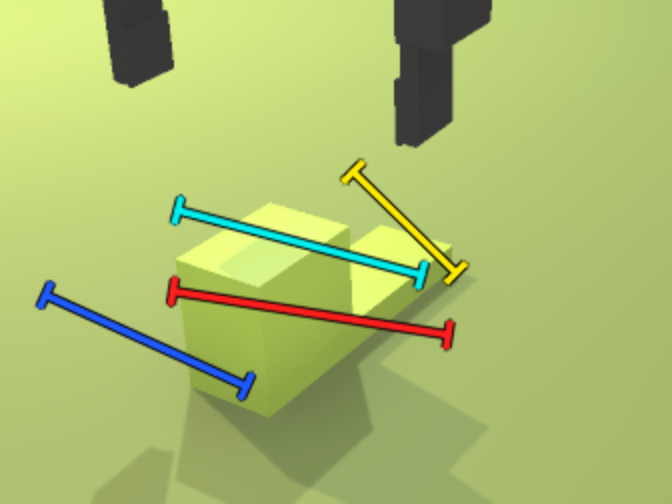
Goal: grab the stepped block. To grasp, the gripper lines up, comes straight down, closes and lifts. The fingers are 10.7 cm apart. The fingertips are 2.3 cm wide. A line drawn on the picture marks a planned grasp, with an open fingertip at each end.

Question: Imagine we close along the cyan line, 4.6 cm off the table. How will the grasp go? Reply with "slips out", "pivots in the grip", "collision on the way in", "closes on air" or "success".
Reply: success
